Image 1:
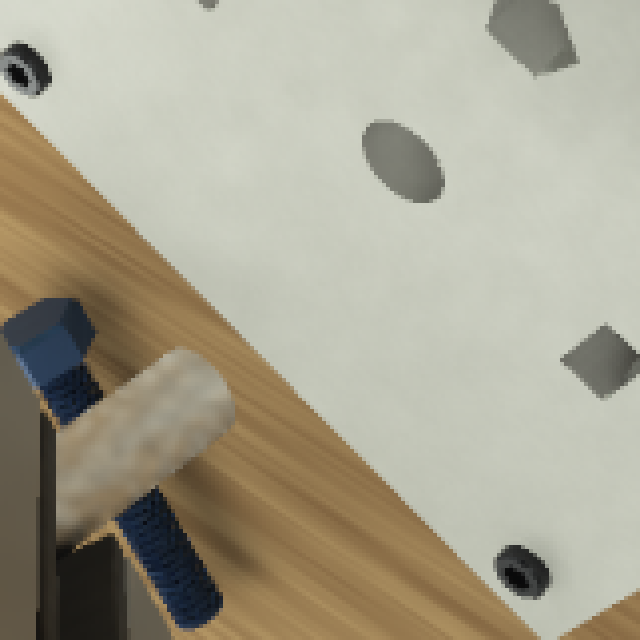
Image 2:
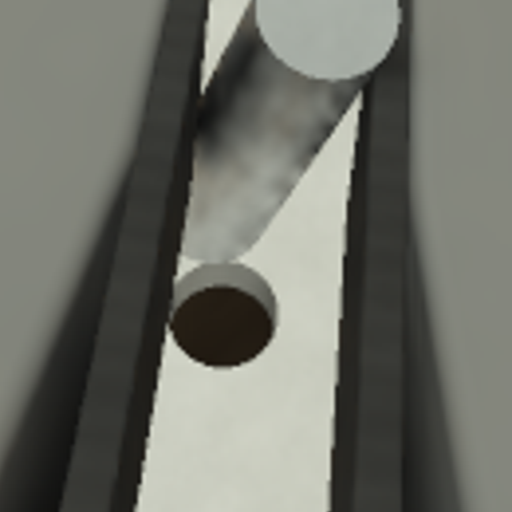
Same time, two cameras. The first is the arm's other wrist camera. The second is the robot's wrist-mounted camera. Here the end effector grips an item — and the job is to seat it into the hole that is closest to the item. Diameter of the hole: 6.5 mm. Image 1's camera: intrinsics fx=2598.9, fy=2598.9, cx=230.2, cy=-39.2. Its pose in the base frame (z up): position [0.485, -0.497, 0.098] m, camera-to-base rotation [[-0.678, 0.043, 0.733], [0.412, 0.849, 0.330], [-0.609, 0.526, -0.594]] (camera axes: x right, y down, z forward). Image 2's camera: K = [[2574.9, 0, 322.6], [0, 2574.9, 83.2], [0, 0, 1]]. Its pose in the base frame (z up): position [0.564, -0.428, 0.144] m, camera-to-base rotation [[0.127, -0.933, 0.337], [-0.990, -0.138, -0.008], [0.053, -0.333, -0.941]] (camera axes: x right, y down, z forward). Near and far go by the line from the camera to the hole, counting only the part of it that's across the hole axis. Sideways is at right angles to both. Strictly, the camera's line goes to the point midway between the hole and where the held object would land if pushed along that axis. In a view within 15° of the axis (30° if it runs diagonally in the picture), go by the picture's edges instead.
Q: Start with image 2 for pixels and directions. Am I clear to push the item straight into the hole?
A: Not yet. Tilt the item's rear end 9° left, pivoting on its leading end. Shift the item 0.0010 m right. Then guide it straight in.
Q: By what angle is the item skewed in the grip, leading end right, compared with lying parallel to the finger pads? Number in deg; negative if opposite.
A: -9
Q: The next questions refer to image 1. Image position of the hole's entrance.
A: (402, 162)
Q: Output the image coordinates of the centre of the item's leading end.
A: (198, 391)
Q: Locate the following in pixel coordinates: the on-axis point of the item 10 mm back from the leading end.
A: (79, 479)
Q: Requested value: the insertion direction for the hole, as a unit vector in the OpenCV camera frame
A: [0.61, -0.53, 0.59]
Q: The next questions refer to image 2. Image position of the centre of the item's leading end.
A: (210, 207)
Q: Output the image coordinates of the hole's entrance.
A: (222, 313)
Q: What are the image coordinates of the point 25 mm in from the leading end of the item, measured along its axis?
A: (308, 41)
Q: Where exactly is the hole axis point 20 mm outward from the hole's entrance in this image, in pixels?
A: (229, 216)
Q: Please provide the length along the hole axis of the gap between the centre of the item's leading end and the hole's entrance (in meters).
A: 0.0224 m
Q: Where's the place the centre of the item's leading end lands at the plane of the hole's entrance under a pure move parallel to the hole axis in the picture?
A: (206, 318)
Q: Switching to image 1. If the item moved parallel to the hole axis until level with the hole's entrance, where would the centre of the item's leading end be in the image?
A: (412, 174)
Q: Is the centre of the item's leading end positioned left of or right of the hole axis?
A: Right
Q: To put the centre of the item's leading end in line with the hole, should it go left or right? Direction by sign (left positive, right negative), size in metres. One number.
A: 0.0010
